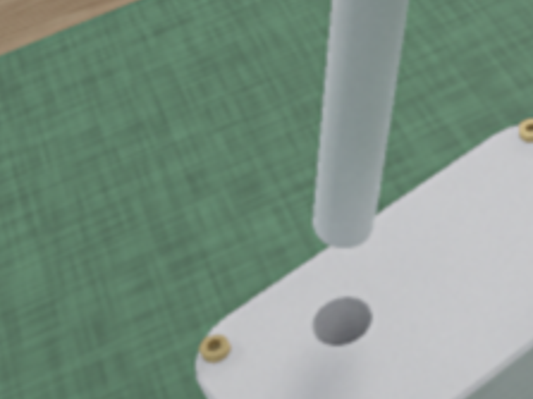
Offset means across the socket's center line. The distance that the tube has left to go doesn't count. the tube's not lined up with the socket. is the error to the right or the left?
to the right
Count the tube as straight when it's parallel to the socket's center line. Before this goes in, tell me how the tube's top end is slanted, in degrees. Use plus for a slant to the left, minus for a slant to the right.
-13°
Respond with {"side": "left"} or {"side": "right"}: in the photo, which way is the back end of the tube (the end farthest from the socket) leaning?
{"side": "right"}
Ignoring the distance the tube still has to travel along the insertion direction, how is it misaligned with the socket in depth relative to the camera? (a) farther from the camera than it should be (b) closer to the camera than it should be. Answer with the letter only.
a
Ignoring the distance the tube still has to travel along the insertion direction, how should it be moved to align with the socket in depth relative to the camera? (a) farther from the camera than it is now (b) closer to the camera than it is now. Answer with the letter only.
b
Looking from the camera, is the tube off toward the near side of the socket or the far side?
Far side
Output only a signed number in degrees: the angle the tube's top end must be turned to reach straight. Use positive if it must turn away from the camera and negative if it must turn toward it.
16
